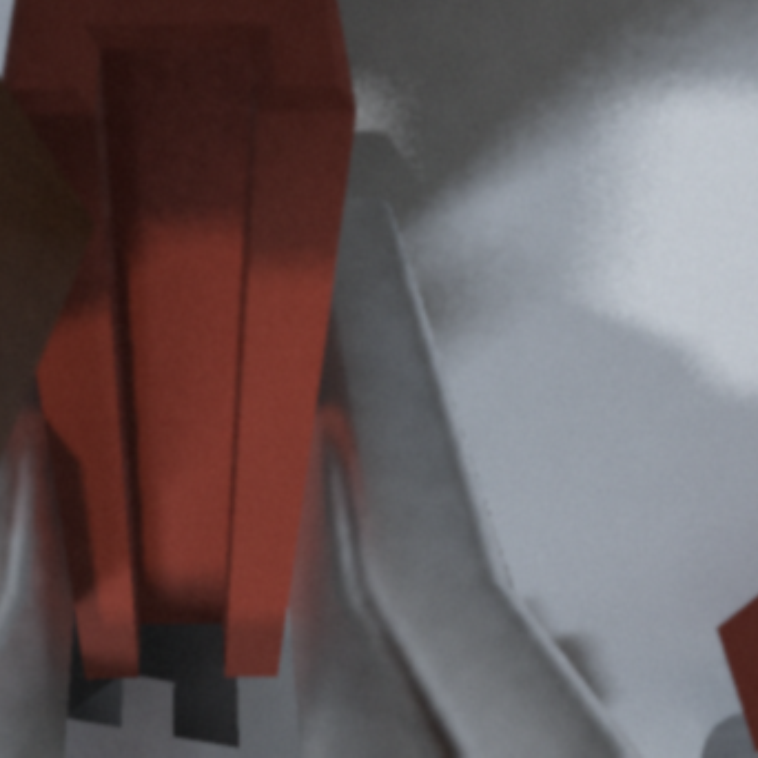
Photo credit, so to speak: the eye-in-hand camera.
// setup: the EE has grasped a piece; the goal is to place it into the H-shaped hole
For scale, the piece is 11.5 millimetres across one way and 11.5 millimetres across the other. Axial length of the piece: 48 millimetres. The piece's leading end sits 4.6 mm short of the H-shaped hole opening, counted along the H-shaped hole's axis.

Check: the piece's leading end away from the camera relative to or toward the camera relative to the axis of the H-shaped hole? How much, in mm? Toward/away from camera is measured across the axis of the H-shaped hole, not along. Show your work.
Leading end at x=180, y=586, H-shaped hole at x=150, y=623
Gap along the axis ≈ 4.6 mm
Pushed straight in, it lands at x=148, y=610
Its miss has a component of 5.5 px away from the camera
Scale that way ≈ 13.19 px/mm
Offset = 5.5 / 13.19 = 0.4 mm
Final answer: 0.4 mm away
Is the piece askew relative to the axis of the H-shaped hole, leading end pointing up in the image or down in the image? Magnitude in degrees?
19° down
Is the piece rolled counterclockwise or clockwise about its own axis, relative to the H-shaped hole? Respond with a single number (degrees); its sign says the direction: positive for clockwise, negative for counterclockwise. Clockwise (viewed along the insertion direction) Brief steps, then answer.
Across its leading end, its midline runs from x=100, y=587 to x=261, y=585
Matched to the H-shaped hole, that would run from x=100, y=586 to x=261, y=586
So it's rolled about 0°
Final answer: 0
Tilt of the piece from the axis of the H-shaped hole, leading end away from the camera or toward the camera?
Away
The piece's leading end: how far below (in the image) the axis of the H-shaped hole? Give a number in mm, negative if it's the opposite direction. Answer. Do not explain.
-0.7
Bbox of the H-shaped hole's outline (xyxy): [51, 510, 238, 745]
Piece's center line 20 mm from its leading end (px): x=179, y=418
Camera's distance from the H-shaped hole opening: 8.3 cm
